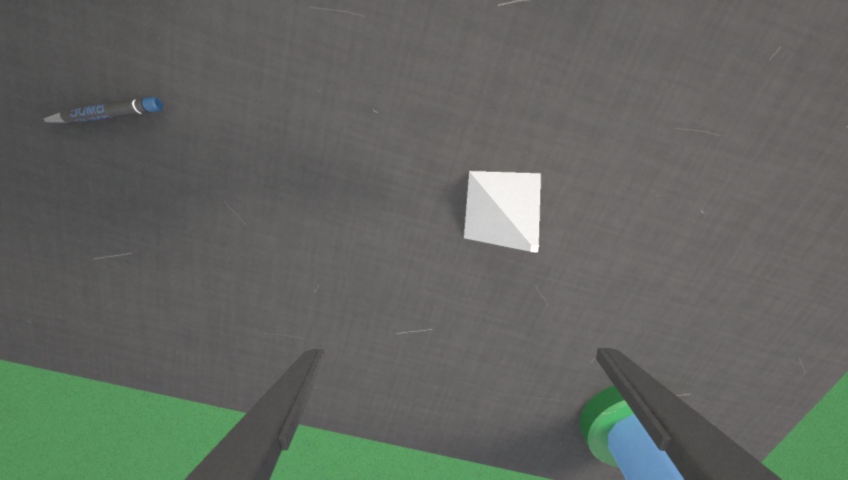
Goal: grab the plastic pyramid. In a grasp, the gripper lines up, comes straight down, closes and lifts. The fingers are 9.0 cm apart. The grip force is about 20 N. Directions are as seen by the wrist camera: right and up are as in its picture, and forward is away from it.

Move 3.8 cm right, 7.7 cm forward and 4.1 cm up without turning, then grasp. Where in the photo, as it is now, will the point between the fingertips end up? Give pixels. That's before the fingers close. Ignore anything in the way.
(511, 234)

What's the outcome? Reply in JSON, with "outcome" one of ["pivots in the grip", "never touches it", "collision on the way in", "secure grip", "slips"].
{"outcome": "secure grip"}
